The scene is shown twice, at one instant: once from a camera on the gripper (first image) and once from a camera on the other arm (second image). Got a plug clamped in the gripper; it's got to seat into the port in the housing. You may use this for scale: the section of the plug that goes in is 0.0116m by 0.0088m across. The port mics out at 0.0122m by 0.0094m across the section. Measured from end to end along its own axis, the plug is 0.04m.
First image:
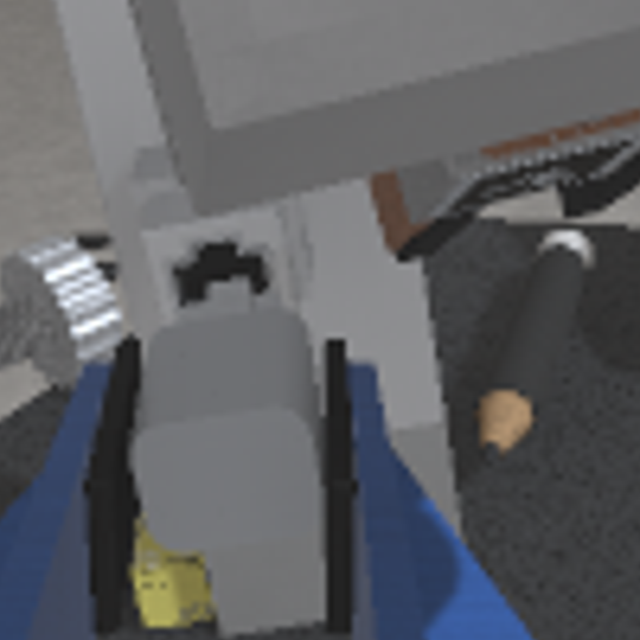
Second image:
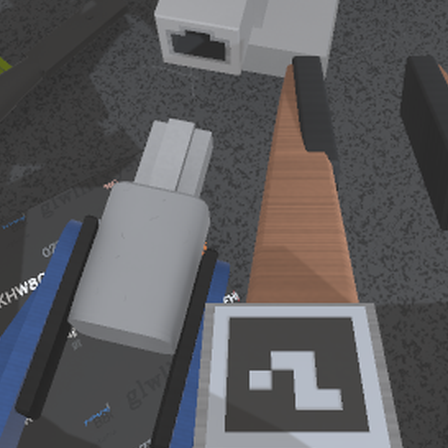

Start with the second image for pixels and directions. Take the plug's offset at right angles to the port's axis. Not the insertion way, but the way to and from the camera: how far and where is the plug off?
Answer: 4 mm too close to the camera
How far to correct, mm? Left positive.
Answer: 2 mm
